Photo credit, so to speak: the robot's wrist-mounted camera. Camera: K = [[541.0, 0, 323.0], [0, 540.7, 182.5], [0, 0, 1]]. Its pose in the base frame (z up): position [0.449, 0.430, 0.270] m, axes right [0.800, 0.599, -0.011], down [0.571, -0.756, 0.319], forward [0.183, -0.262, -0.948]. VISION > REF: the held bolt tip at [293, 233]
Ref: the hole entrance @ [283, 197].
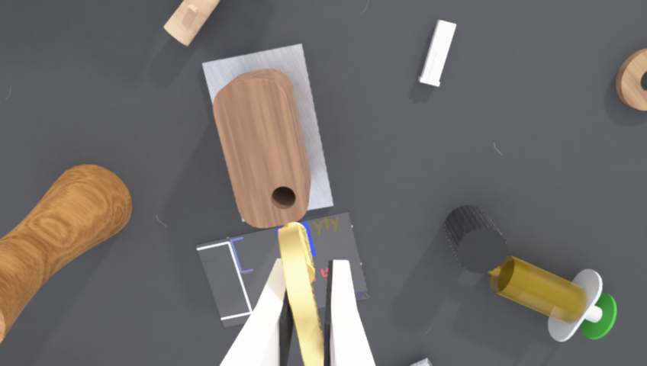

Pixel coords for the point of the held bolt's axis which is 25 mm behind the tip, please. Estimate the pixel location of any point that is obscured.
[298, 264]
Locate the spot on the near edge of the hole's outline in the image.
[285, 186]
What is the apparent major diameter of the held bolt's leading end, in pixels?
26 px
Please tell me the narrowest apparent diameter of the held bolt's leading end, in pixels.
24 px
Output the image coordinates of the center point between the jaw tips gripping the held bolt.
[312, 283]
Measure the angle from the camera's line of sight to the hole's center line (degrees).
20.8°
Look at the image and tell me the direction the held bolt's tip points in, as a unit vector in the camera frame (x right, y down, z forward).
[-0.12, -0.31, 0.94]
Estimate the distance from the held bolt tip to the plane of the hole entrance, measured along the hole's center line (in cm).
4.7 cm
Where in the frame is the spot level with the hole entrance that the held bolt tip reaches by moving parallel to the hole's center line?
[299, 191]
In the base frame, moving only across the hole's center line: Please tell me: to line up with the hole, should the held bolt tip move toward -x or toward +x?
-x
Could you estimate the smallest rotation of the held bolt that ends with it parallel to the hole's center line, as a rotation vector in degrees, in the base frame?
[5, -6, 0]
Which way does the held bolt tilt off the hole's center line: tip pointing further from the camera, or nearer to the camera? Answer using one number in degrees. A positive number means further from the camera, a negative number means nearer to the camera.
1.6
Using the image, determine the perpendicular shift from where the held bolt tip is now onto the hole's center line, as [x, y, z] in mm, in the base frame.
[-4.1, -7.0, 0.0]
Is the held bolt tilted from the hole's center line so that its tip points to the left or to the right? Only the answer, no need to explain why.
Left
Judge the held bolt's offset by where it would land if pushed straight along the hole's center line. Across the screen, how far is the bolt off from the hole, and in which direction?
7 mm to the right
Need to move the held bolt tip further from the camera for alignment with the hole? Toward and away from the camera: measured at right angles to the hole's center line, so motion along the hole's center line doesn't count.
Yes
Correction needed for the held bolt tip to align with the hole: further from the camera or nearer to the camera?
Further
